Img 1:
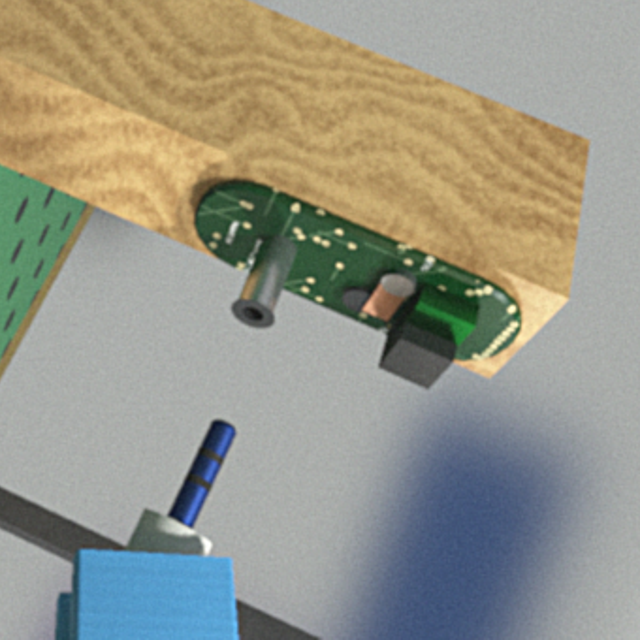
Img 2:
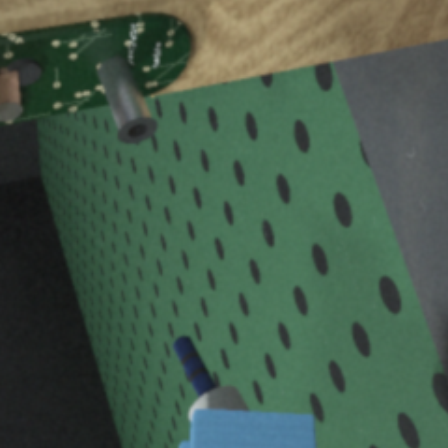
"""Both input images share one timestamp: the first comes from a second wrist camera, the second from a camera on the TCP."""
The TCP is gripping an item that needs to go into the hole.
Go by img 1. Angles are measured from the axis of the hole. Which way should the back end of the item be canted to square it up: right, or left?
It should be canted right.
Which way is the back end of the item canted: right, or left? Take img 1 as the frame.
It's canted left.
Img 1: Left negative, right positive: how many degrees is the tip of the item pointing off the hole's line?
4°
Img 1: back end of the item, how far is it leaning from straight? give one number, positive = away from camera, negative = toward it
+16°
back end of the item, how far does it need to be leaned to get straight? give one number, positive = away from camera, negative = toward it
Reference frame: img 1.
-16°
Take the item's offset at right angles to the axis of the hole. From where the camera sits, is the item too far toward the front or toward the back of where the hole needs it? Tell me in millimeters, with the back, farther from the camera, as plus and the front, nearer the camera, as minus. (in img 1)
-21.2 mm
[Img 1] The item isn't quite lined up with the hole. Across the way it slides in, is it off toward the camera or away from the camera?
toward
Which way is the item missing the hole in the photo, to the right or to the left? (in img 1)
It's missing it to the right.
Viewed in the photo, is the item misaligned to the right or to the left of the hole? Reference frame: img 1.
Right
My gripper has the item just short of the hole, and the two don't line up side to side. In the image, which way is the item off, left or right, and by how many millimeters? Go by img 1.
Right, 2.0 mm
